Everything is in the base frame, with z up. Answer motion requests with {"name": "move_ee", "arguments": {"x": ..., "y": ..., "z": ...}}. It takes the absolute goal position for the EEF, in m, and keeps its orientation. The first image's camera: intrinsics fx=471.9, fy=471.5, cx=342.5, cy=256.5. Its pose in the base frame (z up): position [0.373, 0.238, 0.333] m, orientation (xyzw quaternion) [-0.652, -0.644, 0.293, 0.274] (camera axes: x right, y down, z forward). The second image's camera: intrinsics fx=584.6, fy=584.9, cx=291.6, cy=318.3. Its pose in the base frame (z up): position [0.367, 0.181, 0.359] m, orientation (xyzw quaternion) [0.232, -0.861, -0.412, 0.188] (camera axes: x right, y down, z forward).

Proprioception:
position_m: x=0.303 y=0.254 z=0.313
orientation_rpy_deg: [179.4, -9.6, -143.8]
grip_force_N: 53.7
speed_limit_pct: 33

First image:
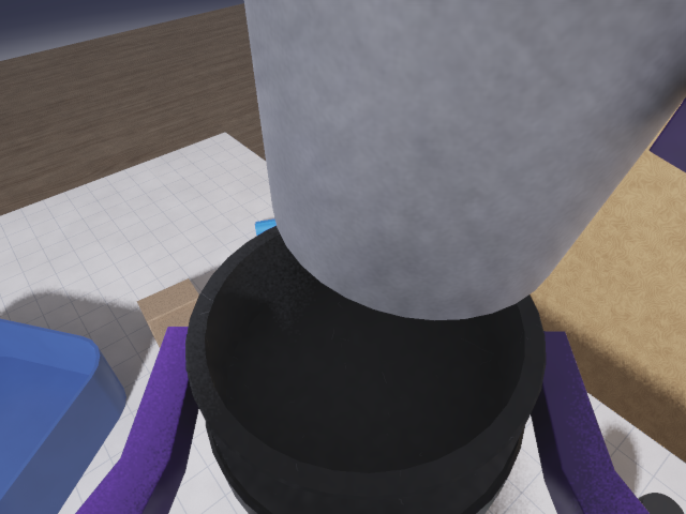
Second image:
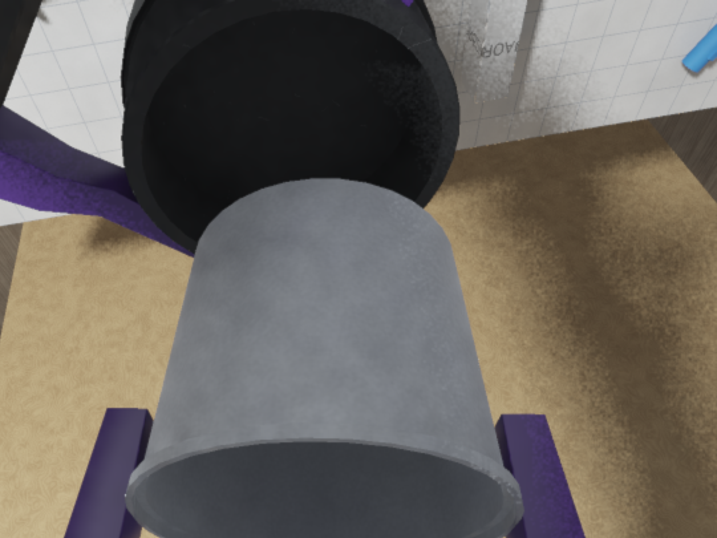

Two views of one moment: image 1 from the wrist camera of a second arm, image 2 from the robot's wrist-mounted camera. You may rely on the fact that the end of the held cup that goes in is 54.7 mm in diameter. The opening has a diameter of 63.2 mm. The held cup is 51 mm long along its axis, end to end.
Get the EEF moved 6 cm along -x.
{"name": "move_ee", "arguments": {"x": 0.243, "y": 0.254, "z": 0.313}}
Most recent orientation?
[179.4, -9.6, -143.8]
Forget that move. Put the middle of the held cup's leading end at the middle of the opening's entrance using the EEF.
{"name": "move_ee", "arguments": {"x": 0.314, "y": 0.243, "z": 0.293}}
